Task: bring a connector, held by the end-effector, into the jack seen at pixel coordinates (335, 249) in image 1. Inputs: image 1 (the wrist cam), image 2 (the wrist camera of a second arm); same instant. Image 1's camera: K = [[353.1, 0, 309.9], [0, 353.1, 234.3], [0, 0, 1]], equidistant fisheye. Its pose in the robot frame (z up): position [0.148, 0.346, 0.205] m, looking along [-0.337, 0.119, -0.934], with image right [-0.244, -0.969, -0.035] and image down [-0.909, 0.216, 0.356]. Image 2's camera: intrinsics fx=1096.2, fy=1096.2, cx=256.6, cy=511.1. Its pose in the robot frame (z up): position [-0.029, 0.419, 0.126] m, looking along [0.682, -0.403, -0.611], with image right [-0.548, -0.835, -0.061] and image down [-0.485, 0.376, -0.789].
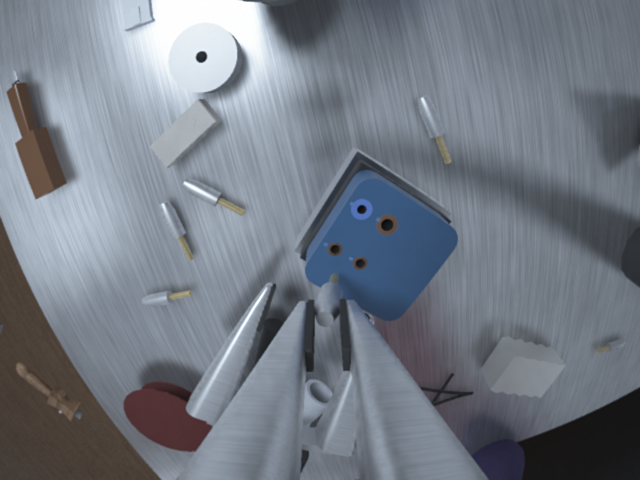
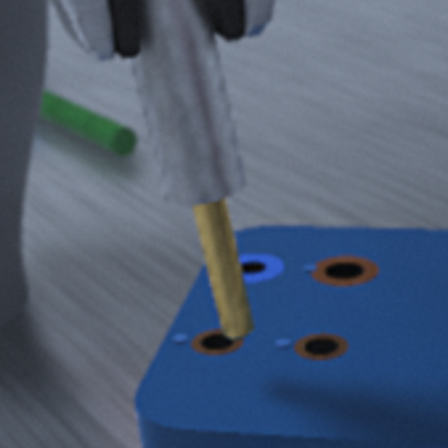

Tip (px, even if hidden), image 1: (334, 277)
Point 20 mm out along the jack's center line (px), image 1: (336, 268)
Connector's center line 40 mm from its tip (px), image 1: (325, 317)
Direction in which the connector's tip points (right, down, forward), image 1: [0.15, -0.24, 0.96]
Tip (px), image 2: (240, 334)
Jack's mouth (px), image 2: (217, 342)
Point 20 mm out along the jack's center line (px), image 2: (204, 197)
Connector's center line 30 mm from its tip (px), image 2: (180, 81)
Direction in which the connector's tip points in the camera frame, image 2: [0.20, 0.81, 0.54]
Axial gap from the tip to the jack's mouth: 6.6 mm
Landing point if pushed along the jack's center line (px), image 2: (243, 381)
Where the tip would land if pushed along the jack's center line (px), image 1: (334, 270)
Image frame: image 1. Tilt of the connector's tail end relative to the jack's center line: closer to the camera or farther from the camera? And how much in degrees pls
Closer, 7.0 degrees
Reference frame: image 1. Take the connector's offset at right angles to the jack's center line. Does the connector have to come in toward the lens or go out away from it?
in
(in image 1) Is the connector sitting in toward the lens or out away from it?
out
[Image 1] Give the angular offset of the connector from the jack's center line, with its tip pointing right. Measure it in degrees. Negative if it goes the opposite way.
5.9
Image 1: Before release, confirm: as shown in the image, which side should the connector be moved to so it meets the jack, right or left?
Right
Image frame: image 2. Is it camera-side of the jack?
Yes.
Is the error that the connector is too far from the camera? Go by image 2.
No
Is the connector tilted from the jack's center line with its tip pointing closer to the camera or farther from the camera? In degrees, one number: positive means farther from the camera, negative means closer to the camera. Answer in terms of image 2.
-4.5
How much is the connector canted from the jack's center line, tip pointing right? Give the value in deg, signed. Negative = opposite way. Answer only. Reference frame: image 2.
8.0
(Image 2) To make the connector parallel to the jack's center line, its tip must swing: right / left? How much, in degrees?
Left, 8.0 degrees
